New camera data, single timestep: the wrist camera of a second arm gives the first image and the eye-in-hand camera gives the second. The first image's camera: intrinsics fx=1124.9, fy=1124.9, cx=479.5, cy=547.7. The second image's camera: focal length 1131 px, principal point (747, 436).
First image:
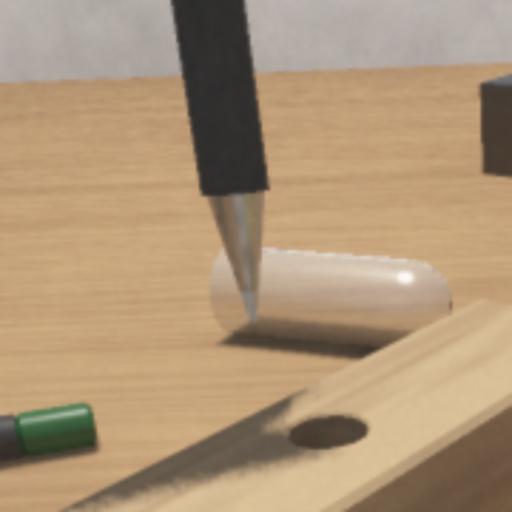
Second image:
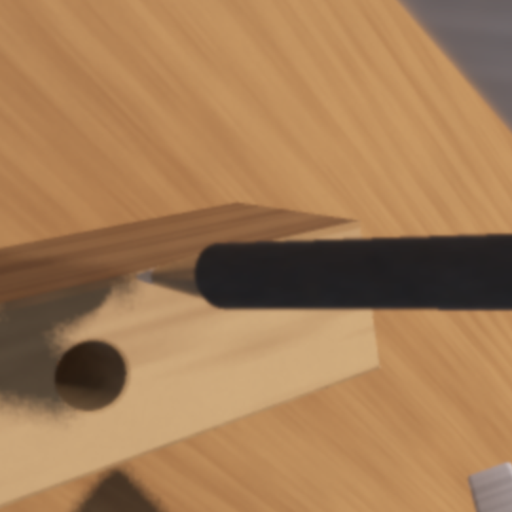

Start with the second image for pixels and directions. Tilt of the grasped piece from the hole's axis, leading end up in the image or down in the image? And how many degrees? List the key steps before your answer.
Leading end at (139, 277)
50 mm back along its center line: (407, 273)
If it were straight, that would be at (383, 329)
The difference has a component of 61.3 px up in the image
At about 8.07 px/mm, that's 61.3 / 8.07 = 7.6 mm
Its tail end leans asin(7.6 / 50) = 9° that way, so its leading end points down in the image
Final answer: Down, 9°
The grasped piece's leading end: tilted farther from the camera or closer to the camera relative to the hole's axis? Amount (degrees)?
Closer, 2°
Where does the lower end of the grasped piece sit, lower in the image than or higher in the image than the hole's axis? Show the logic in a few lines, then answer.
Leading end at (139, 277), hole at (93, 376)
Gap along the axis ≈ 11.0 mm
Pushed straight in, it lands at (94, 267)
Its miss has a component of 105.7 px up in the image
Scale that way ≈ 6.69 px/mm
Offset = 105.7 / 6.69 = 15.8 mm
Final answer: Higher
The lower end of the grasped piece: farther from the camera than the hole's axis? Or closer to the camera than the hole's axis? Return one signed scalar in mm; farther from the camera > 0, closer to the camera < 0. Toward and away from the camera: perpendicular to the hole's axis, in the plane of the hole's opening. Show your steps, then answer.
The second image: leading end at (139, 277), hole at (93, 376)
The first image: leading end at (253, 321), hole at (328, 429)
Let g be the gap along the axis, d the offset away from the second image's camera, and s the offset downward in the second image
s ≈ -15.8 mm
In the second image it looks 1.2 mm out along the axis: 0.53 g + 0.85 d + 0.06 s = 1.2
In the first image it looks 15.9 mm out along the axis: 0.91 g + 0.12 d - 0.4 s = 15.9
Solving: g = 11.1 mm, d = -4.4 mm
Final answer: -4.4
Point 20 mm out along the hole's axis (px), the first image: (311, 284)
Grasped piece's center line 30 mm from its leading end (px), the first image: (220, 89)
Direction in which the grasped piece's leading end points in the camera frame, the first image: [0.07, 0.92, 0.38]
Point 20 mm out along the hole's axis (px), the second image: (174, 400)
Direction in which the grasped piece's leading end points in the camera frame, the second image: [-0.90, -0.05, 0.43]
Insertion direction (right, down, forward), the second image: [-0.86, -0.19, 0.48]
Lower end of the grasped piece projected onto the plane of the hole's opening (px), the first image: (264, 394)
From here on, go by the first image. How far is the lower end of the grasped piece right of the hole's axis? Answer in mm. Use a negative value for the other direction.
-8.1
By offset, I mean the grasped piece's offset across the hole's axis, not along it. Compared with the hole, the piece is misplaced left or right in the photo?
Left
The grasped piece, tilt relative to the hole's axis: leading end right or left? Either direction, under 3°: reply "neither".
neither
